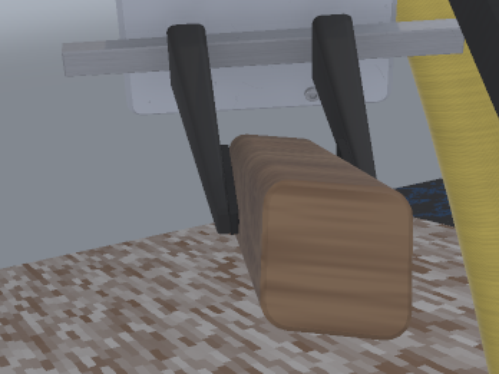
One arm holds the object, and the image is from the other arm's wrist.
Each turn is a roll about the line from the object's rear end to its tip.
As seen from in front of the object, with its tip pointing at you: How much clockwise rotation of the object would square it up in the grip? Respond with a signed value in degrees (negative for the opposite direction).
-7
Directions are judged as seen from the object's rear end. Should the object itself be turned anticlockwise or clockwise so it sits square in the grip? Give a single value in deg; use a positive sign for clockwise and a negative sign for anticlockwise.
7
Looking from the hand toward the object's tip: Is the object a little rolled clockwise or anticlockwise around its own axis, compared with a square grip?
anticlockwise
